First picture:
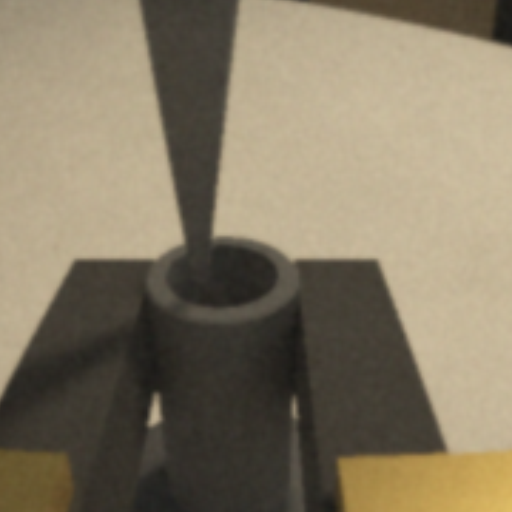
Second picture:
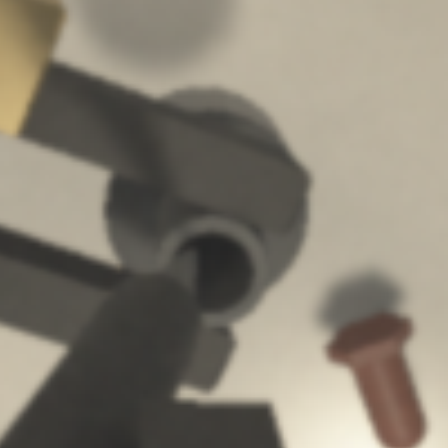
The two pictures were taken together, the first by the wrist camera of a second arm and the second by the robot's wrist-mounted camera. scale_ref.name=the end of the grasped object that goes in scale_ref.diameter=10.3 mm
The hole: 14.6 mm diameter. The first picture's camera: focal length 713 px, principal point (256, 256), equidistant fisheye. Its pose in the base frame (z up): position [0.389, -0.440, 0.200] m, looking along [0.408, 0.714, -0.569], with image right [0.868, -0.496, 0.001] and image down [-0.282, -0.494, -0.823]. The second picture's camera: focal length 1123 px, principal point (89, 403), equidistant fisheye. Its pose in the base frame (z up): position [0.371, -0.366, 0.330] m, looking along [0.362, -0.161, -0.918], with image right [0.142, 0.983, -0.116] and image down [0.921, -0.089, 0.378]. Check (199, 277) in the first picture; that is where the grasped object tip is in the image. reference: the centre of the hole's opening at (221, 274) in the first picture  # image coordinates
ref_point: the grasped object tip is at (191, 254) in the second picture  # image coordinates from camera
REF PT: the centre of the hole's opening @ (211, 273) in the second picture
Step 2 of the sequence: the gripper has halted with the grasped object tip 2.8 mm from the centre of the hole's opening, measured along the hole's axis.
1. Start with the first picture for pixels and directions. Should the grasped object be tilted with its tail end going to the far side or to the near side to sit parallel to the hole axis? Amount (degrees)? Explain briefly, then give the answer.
If it were straight, the grasped object would be seen about 56° from end-on
It's seen about 48° from end-on
Its tail end leans 56 - 48 = 8° to the near side, so its tip points to the far side
Answer: Far side, 8°
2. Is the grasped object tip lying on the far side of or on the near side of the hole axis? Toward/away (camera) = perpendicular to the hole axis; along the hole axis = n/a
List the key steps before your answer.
The first picture: tip at (199, 277), hole at (221, 274)
The second picture: tip at (191, 254), hole at (211, 273)
Let g be the gap along the axis, d the offset away from the first picture's camera, and s the offset to the right in the first picture
s ≈ -2.8 mm
In the first picture it looks -0.2 mm out along the axis: 0.83 g + 0.56 d + 0.01 s = -0.2
In the second picture it looks -3.1 mm across the axis (right is positive): 0.92 d - 0.4 s = -3.1
Solving: g = 2.9 mm, d = -4.6 mm
Answer: Near side
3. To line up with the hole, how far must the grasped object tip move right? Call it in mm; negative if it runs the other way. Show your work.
Tip at (199, 277), hole at (221, 274)
Gap along the axis ≈ 2.8 mm
Pushed straight in, it lands at (200, 296)
Its miss has a component of 21.9 px left
Scale that way ≈ 7.9 px/mm
Offset = 21.9 / 7.9 = 2.8 mm
Answer: 2.8
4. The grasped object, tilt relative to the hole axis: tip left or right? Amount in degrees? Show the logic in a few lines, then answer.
Tip at (199, 277)
30 mm back along its center line: (191, 47)
If it were straight, that would be at (189, 33)
The difference has a component of 2.0 px right
At about 10.01 px/mm, that's 2.0 / 10.01 = 0.2 mm
Its tail end leans asin(0.2 / 30) = 0° that way
Answer: 0°
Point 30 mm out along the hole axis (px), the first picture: (215, 47)
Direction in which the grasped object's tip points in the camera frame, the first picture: [-0.02, 0.76, 0.65]
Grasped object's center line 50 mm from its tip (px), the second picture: (138, 345)
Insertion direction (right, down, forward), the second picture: [0.08, -0.39, 0.92]
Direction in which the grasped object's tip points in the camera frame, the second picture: [0.22, -0.35, 0.91]
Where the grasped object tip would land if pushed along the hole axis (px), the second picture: (191, 249)
